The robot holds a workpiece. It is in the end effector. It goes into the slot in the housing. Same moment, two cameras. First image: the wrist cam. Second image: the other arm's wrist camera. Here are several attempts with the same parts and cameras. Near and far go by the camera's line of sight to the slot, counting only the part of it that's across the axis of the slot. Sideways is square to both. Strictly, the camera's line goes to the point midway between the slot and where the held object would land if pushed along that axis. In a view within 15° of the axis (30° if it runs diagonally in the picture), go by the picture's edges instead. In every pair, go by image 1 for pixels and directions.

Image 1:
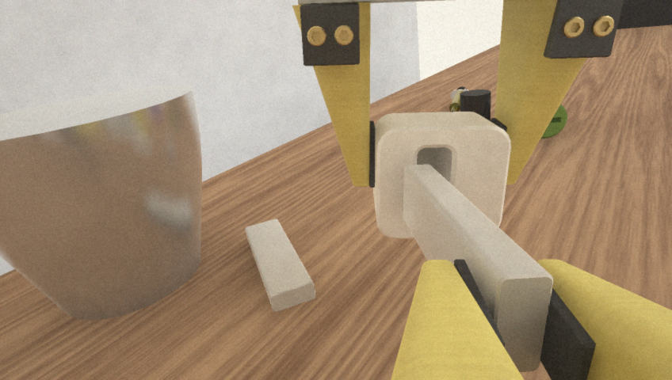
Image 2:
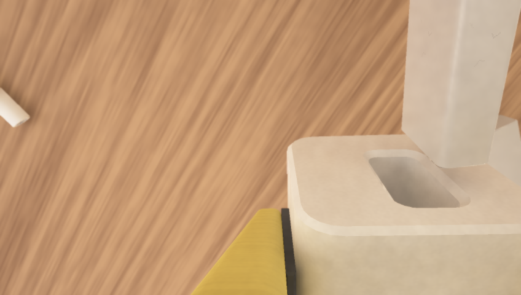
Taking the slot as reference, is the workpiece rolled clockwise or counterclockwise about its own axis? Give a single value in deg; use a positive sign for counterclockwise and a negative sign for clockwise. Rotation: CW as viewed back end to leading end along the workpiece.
0

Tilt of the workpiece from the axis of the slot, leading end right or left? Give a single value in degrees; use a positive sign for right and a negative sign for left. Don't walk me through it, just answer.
-6

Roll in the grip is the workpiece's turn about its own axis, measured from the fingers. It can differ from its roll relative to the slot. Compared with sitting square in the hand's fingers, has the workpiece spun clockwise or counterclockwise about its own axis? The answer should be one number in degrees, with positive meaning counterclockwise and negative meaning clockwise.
0

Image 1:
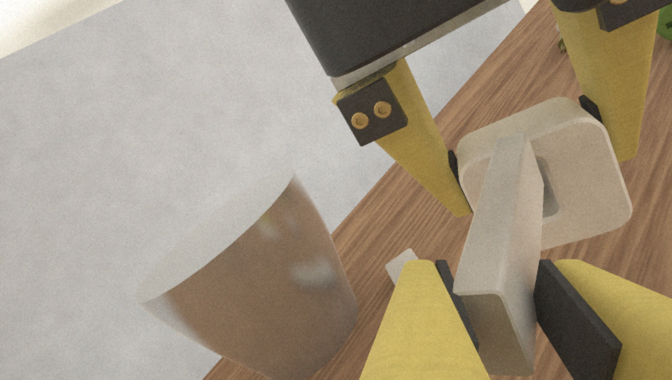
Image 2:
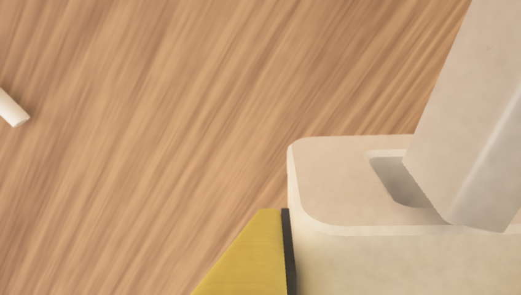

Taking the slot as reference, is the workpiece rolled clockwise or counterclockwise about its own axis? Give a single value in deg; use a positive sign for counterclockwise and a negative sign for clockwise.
-3

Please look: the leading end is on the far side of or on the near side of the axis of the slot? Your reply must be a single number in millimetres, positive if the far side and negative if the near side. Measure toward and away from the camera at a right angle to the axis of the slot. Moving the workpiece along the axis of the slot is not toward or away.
-13.1

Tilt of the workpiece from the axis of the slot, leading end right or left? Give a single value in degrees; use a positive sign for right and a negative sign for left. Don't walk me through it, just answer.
+13

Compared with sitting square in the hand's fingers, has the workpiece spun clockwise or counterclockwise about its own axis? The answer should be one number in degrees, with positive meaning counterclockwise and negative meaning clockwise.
+26

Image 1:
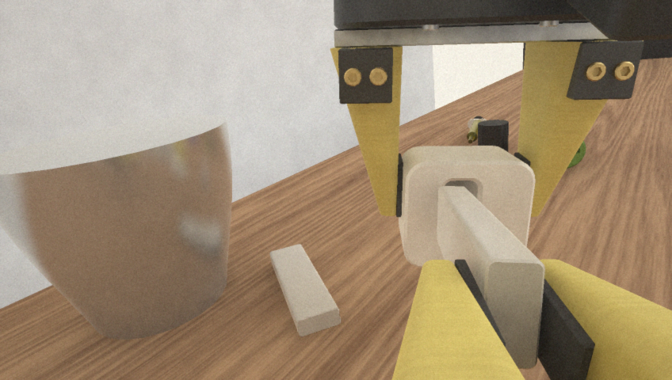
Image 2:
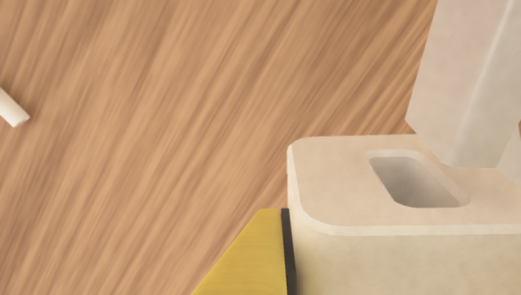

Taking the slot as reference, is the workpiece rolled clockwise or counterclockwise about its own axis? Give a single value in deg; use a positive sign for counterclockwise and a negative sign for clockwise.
0

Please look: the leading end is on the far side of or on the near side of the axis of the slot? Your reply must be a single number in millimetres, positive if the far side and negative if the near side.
-4.1

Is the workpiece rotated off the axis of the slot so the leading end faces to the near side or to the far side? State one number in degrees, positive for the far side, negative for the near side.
+8

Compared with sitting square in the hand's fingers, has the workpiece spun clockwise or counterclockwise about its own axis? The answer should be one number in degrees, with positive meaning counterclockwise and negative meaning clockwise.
0

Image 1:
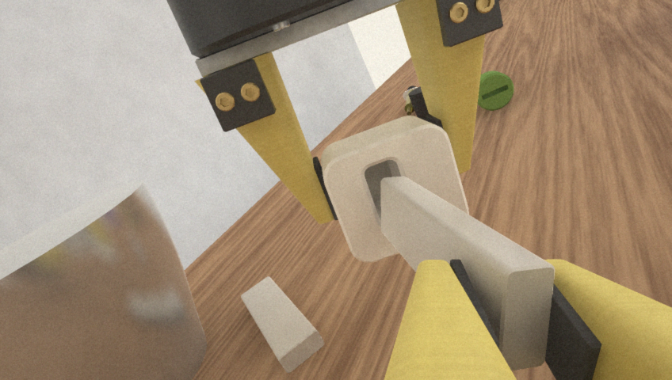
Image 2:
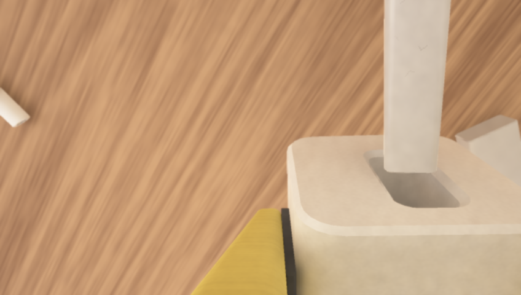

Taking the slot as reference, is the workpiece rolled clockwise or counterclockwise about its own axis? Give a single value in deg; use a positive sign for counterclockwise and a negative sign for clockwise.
-18

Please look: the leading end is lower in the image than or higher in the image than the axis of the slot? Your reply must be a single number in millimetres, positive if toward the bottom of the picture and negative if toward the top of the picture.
+2.8

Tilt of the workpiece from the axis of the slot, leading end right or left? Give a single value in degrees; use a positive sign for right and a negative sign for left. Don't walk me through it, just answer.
-6

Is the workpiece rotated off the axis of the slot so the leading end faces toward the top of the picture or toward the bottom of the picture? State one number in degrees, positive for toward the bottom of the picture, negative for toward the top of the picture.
+2

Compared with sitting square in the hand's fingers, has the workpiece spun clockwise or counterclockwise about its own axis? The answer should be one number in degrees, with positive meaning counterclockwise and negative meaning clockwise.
+1

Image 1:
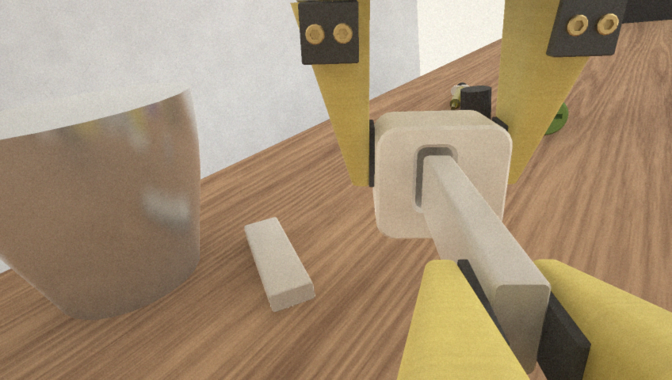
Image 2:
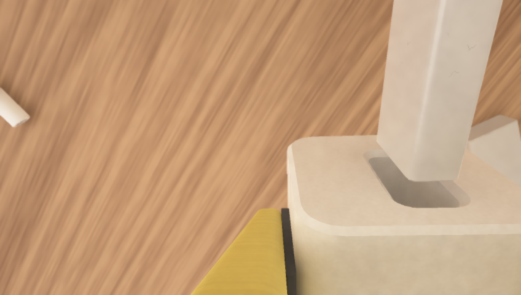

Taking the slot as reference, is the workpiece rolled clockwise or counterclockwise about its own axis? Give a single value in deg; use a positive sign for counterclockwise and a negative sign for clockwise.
0

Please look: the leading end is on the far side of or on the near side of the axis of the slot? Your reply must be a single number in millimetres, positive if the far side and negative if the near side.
0.0

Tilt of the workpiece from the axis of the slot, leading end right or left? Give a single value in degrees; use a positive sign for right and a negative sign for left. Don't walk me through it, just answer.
0

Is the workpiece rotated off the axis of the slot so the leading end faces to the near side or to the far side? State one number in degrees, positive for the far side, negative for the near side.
0

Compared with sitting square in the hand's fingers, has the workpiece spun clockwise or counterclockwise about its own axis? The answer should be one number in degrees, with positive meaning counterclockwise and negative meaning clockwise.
0

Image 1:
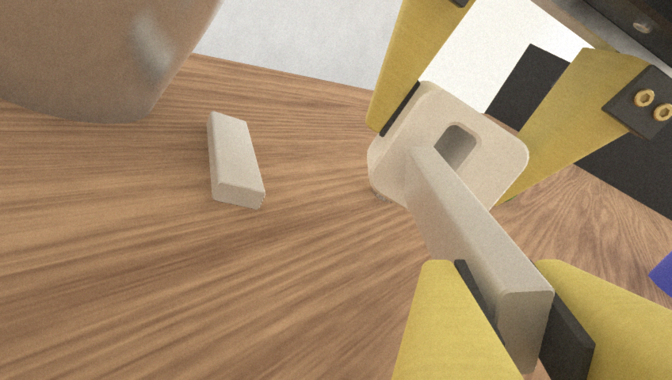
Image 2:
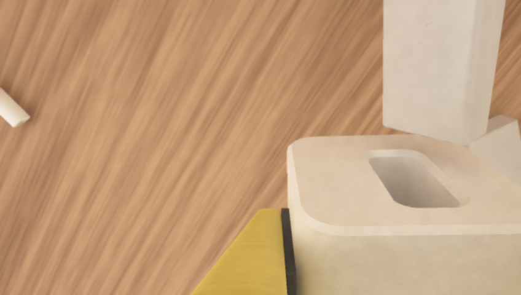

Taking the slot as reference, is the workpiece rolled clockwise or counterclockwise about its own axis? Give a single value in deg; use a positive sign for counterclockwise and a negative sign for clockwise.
+34

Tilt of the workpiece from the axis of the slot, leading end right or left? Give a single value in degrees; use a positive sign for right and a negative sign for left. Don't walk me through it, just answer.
-3

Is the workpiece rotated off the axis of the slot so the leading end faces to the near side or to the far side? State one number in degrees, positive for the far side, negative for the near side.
-6

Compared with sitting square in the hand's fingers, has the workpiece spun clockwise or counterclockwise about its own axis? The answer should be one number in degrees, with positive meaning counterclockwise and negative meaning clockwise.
0
